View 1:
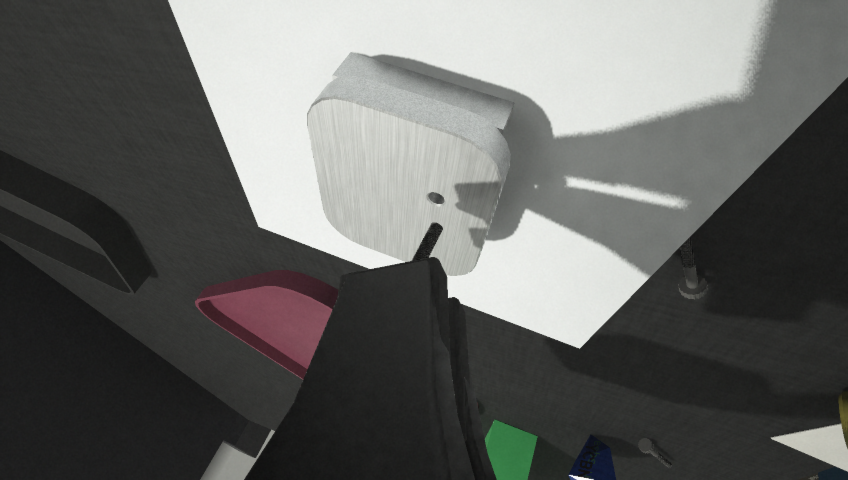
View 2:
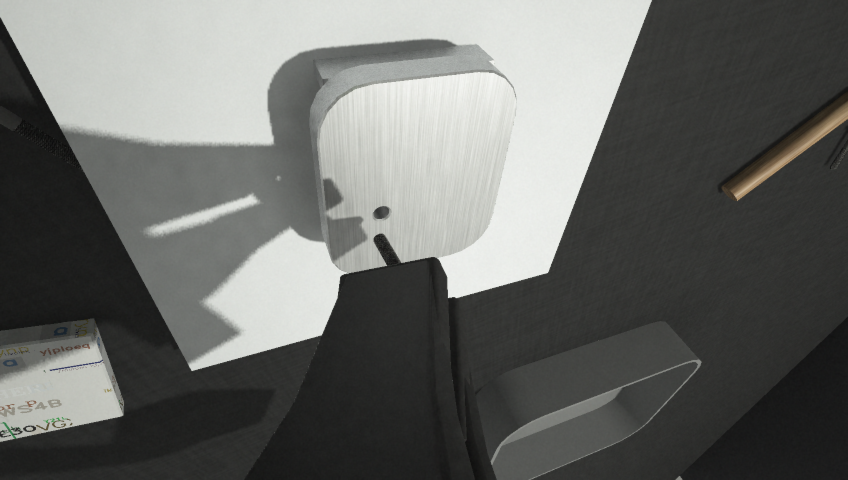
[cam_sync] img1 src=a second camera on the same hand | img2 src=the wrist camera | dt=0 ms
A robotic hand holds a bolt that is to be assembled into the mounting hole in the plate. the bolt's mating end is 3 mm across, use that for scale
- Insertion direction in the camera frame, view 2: [-0.37, -0.67, 0.65]
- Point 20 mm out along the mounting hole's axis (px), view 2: [411, 274]
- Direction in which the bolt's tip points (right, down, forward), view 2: [-0.42, -0.61, 0.67]
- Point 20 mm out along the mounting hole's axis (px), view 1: [402, 270]
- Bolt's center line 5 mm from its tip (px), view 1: [427, 244]
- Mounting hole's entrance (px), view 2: [381, 213]
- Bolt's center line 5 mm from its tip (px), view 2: [387, 252]
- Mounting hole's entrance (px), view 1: [435, 199]
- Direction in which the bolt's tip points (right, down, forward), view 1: [0.41, -0.78, 0.47]
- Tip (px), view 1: [437, 226]
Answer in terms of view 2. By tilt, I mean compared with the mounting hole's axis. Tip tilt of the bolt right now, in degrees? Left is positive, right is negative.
+4°
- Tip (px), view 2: [379, 238]
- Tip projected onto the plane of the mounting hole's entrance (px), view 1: [448, 202]
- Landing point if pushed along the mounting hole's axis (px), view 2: [369, 217]
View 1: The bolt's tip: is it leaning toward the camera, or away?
toward
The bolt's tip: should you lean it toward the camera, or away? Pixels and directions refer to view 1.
away
